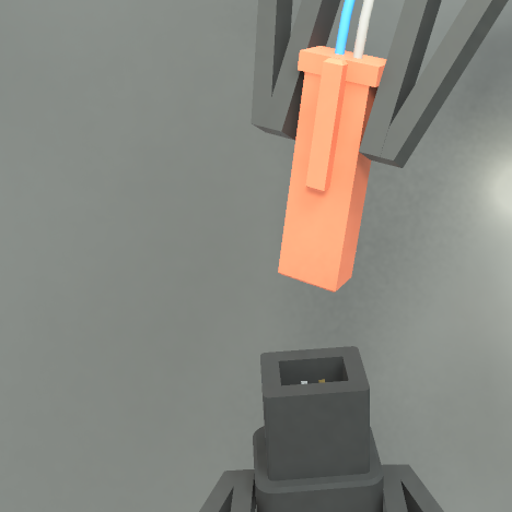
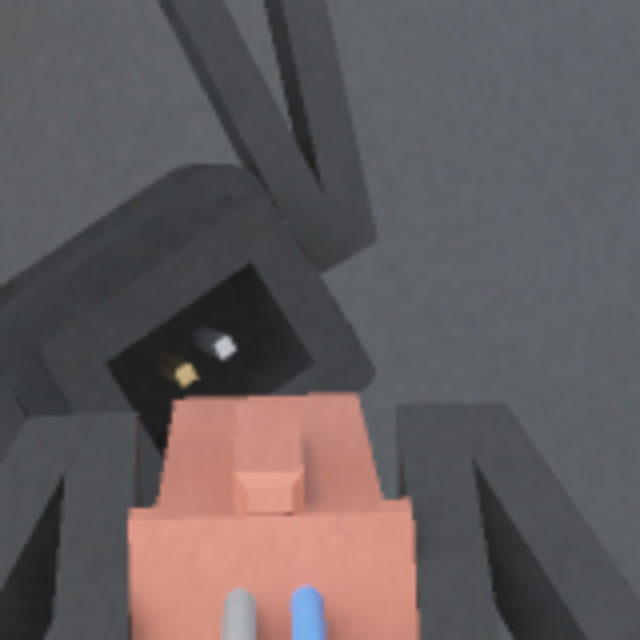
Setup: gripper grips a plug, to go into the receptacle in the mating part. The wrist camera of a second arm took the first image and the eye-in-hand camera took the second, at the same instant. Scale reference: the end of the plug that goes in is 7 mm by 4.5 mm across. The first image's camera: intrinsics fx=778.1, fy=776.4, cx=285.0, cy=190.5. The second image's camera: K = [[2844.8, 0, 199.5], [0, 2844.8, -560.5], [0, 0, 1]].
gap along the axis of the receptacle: 10 mm
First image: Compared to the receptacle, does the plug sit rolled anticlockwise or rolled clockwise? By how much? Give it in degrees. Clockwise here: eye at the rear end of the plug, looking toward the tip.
31° clockwise
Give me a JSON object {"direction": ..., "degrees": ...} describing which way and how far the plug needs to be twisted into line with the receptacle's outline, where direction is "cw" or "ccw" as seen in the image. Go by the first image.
{"direction": "ccw", "degrees": 31}
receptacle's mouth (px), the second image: [210, 363]
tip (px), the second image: [268, 456]
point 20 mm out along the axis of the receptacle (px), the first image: [307, 205]
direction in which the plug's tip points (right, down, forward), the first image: [-0.12, 0.93, 0.34]
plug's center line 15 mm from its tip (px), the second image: [271, 536]
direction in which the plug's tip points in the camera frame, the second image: [0.02, 0.17, 0.98]
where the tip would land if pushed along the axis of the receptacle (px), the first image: [317, 356]
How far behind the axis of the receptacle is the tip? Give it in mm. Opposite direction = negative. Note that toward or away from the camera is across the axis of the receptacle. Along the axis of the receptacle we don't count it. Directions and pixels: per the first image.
3
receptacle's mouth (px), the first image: [312, 370]
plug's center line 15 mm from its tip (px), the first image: [334, 149]
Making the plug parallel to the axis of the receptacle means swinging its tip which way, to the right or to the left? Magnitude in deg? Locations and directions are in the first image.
9° right
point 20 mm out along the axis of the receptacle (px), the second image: [284, 397]
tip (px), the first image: [314, 277]
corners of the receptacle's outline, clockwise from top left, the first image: [278, 361], [342, 356], [348, 380], [281, 385]
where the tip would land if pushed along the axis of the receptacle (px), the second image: [231, 433]
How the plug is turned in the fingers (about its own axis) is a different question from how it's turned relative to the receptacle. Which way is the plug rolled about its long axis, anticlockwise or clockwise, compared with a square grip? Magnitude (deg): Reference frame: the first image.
0°
